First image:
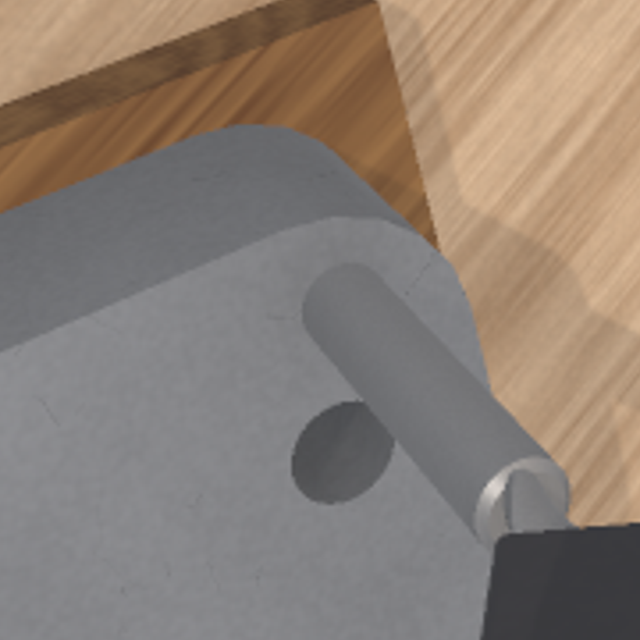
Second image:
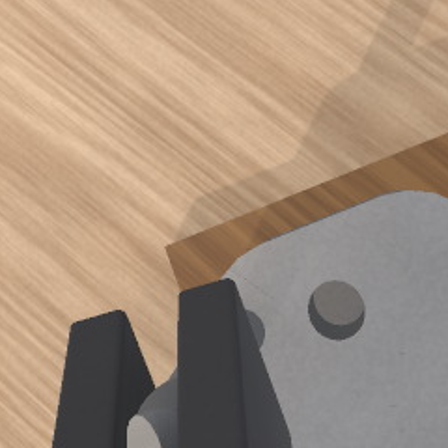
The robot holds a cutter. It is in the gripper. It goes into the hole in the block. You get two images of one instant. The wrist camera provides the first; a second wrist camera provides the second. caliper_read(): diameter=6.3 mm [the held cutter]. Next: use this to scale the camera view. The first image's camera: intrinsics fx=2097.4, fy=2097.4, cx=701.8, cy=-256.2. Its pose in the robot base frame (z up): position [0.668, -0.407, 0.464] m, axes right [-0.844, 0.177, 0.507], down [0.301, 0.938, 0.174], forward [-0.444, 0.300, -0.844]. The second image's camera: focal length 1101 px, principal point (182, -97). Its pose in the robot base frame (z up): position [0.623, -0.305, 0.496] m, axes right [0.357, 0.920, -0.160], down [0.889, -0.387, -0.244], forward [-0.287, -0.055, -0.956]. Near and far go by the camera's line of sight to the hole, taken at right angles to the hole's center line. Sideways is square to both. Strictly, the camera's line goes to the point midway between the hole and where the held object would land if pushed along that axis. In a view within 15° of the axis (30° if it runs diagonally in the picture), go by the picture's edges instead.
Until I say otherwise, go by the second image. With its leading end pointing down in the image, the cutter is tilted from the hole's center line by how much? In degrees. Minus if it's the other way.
-1
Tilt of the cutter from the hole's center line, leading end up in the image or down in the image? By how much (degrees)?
up, 1 degree
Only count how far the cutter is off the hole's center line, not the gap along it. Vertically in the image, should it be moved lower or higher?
Higher
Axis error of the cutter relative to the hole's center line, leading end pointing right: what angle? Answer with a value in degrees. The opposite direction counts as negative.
0
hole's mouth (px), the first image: (343, 452)
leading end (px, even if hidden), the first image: (340, 301)
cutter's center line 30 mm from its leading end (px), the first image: (517, 500)
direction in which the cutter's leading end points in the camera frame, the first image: [-0.50, -0.17, 0.85]
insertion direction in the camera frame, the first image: [-0.51, -0.17, 0.84]
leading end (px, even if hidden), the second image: (243, 331)
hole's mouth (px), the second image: (336, 310)
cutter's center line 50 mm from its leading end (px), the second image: (186, 404)
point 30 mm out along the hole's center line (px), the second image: (329, 338)
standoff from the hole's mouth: 2.5 mm
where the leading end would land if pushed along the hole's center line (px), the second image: (245, 329)
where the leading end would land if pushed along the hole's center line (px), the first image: (328, 287)
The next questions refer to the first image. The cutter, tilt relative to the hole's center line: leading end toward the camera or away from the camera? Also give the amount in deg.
away, 1 degree
